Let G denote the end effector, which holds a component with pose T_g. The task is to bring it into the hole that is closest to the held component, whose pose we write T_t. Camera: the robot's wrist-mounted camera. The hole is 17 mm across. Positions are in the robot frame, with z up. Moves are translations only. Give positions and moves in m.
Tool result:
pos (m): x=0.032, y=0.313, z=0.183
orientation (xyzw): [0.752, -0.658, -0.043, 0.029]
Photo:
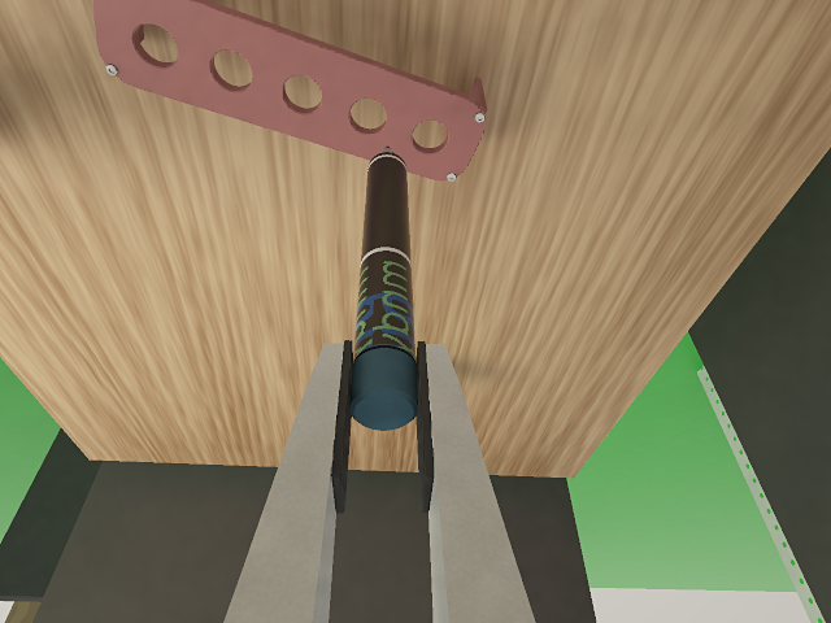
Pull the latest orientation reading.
[0.752, -0.658, -0.043, 0.029]
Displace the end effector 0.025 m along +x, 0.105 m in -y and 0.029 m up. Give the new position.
x=0.057, y=0.208, z=0.212
